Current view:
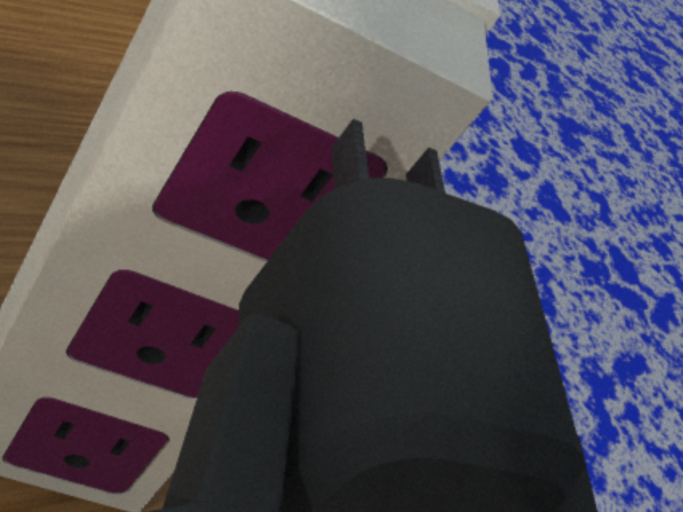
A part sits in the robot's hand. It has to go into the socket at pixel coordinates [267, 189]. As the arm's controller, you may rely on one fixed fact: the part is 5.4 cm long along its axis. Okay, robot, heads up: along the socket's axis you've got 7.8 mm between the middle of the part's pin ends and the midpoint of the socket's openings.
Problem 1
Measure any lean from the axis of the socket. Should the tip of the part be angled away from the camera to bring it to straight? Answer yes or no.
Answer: yes
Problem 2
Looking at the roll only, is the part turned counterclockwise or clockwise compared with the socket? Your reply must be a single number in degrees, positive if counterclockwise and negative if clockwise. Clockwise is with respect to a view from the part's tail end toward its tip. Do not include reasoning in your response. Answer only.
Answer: 0
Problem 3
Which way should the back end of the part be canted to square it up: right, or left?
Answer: It should be canted left.
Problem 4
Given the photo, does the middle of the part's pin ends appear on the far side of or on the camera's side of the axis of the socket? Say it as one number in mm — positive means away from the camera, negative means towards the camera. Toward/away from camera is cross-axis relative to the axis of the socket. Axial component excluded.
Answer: -14.1
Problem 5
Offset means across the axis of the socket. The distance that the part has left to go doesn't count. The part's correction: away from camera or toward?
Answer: Away from the camera.
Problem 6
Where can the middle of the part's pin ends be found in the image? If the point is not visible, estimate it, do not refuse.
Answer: (366, 169)
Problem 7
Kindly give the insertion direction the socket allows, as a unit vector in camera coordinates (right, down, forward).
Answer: [0.01, -0.65, 0.76]
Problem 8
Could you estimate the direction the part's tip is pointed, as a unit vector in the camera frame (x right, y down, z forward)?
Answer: [-0.11, -0.70, 0.70]
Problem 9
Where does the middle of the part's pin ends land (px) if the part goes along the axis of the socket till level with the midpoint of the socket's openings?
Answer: (368, 135)
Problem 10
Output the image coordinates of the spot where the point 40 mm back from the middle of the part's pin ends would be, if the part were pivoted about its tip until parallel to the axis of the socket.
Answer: (352, 403)
